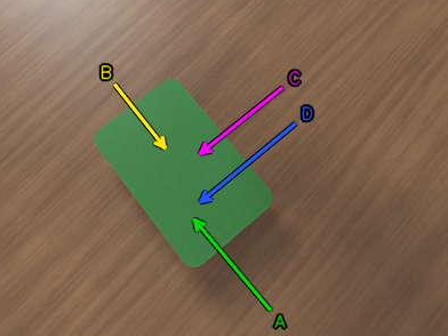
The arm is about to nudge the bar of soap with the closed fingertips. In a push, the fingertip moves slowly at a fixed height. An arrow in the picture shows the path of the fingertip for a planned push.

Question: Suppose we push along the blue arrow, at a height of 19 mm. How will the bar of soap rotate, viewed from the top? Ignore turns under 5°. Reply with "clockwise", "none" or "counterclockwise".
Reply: clockwise

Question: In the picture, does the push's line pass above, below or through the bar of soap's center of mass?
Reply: Below it

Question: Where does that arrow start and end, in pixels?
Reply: From (294, 124) to (201, 201)
